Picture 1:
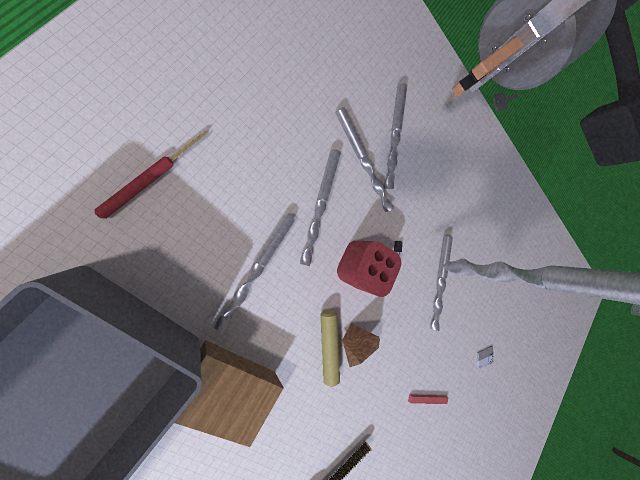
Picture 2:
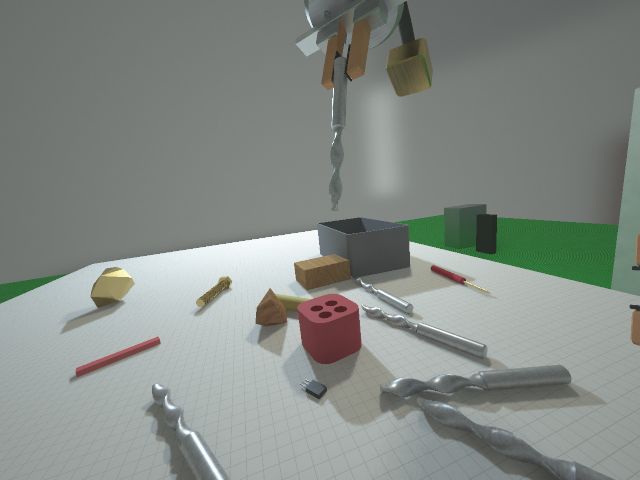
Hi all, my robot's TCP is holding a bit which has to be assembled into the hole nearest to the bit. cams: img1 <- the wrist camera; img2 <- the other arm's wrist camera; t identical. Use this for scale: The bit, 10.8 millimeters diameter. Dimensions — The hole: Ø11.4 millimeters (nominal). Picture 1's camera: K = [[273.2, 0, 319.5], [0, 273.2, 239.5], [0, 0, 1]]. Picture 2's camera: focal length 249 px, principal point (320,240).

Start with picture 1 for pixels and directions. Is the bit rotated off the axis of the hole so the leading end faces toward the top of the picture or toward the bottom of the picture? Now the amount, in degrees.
Down, 1 degree
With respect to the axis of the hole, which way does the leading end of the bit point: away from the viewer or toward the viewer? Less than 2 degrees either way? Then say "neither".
Away
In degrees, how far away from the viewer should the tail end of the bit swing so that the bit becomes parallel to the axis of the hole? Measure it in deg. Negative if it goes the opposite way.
12
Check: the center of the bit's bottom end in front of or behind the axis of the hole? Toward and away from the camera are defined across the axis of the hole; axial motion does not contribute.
In front
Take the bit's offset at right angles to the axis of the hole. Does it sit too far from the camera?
No.
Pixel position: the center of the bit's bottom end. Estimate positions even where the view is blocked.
(449,265)
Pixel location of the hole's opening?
(379,255)
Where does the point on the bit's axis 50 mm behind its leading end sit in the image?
(520,273)
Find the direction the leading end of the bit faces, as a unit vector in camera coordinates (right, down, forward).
[-0.22, 0.01, 0.98]
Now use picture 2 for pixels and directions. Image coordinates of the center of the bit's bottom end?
(334,210)
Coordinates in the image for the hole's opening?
(340,309)
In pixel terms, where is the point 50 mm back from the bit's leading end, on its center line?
(337,146)
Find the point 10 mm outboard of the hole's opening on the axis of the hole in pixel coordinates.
(339,298)
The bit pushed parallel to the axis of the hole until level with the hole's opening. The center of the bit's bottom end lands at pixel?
(343,306)
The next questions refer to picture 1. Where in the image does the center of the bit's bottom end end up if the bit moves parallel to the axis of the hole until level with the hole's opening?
(375,255)
